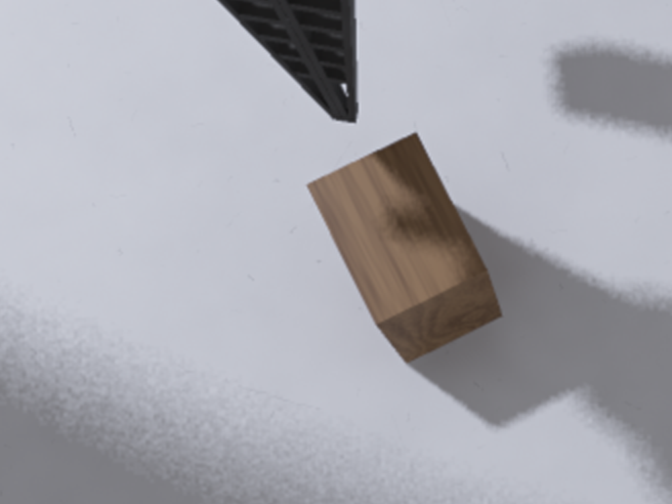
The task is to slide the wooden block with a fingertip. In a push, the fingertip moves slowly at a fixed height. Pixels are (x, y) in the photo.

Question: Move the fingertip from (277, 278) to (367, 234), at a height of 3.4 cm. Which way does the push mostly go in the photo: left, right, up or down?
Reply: right

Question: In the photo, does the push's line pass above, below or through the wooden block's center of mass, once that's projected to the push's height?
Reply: Above it

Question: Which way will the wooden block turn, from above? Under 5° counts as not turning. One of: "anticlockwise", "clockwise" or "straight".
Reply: clockwise
